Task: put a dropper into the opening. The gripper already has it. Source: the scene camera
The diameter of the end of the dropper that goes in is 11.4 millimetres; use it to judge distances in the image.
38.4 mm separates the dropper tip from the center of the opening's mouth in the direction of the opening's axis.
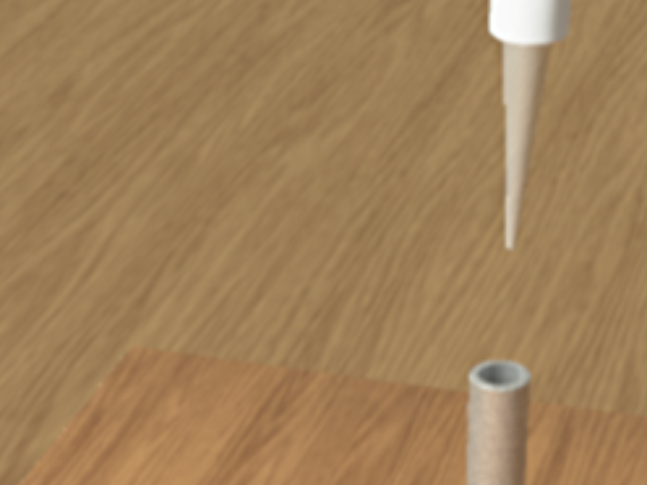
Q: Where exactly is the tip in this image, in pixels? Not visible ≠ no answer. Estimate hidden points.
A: [511, 247]
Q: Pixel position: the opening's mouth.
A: [500, 374]
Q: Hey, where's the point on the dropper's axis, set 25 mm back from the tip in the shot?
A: [519, 152]
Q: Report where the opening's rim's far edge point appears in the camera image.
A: [500, 363]
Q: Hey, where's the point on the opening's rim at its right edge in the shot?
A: [522, 374]
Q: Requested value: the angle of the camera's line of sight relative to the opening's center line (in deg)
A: 61 deg
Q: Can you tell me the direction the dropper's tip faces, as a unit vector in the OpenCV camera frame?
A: [-0.02, 0.82, 0.57]
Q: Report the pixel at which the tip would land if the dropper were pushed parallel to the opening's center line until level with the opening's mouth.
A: [505, 382]
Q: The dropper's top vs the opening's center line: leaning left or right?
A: right
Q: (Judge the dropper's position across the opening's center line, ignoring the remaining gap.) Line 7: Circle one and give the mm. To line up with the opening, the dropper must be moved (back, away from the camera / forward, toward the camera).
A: Back, away from the camera, 4.5 mm
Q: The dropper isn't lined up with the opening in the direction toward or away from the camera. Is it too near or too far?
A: Too near
